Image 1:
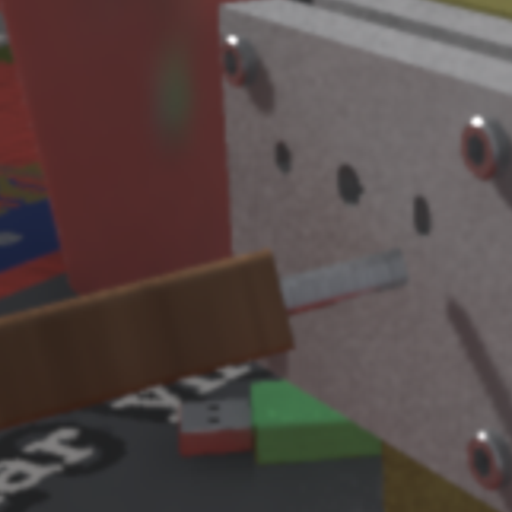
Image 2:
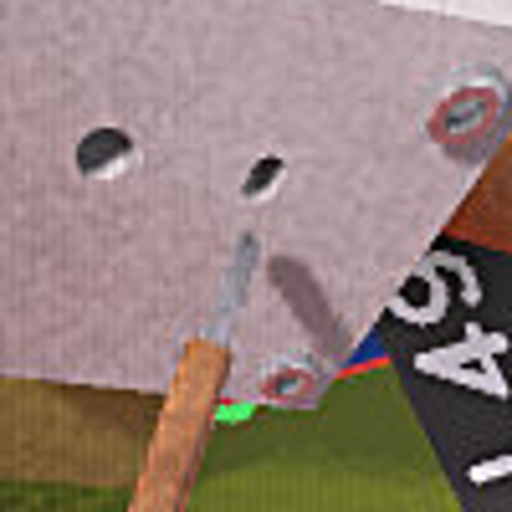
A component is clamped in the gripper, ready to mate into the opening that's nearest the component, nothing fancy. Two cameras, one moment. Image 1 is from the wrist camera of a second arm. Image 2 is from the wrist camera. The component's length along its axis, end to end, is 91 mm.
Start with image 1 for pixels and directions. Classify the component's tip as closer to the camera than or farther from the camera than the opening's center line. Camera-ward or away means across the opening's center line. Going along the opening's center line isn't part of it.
farther
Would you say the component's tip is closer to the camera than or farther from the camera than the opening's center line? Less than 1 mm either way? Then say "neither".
farther
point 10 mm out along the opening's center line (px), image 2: (272, 287)
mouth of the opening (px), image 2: (264, 179)
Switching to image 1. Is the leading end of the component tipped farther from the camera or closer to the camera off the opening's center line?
closer
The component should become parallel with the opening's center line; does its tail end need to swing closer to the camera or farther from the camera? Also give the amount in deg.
closer, 21 degrees
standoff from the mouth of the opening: 2.4 mm
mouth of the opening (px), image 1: (421, 216)
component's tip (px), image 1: (403, 266)
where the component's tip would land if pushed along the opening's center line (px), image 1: (424, 261)
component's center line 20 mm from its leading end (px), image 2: (173, 462)
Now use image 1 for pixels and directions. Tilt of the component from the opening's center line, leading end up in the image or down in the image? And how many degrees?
up, 1 degree
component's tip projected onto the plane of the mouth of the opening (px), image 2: (245, 224)
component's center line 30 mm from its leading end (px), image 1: (94, 348)
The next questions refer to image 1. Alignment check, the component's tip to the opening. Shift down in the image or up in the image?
up
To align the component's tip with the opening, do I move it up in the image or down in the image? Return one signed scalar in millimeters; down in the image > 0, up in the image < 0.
-4.3
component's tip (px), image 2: (246, 248)
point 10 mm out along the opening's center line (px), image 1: (333, 236)
